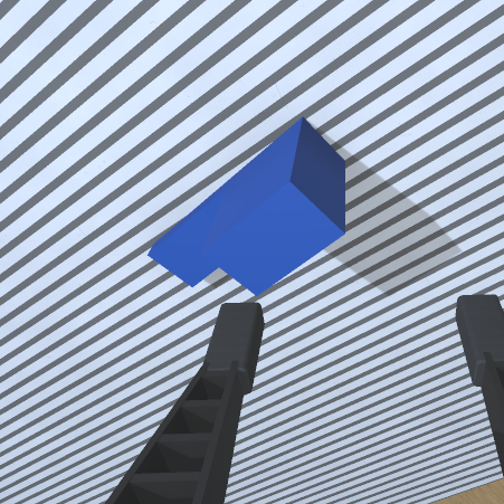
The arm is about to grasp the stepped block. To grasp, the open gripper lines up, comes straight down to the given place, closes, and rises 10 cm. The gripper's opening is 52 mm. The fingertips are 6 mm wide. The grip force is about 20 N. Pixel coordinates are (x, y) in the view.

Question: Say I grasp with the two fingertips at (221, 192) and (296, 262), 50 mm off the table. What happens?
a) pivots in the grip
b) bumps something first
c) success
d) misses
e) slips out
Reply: c
